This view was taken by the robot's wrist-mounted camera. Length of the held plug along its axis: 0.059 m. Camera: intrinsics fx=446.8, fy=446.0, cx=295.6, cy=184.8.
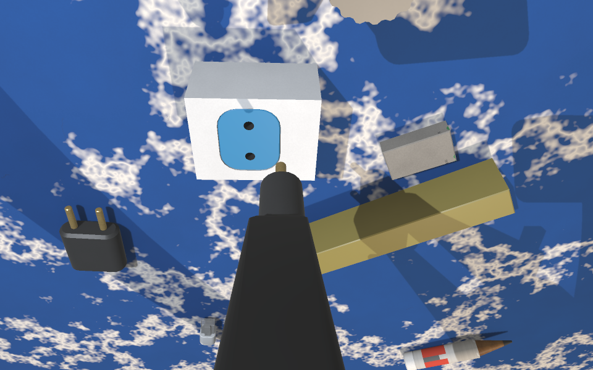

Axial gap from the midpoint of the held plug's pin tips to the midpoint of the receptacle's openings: 39.2 mm
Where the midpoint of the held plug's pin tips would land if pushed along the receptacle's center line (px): [280, 130]
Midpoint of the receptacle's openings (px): [249, 141]
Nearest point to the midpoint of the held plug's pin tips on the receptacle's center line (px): [245, 196]

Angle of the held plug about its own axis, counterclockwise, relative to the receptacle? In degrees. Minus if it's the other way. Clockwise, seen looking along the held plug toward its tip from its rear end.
1

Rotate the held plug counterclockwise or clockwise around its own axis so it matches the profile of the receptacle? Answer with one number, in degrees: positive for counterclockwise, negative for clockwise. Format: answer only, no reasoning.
-1
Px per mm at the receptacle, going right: 2.0
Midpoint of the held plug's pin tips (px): [280, 185]

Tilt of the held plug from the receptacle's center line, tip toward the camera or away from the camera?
Away

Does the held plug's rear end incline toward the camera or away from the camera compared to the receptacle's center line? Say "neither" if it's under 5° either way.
Toward

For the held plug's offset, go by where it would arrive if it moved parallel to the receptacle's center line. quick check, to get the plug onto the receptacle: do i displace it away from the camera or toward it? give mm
away from the camera, 7.6 mm

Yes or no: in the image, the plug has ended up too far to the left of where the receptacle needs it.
No

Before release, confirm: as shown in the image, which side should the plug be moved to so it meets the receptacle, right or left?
Left
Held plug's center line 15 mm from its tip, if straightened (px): [281, 210]
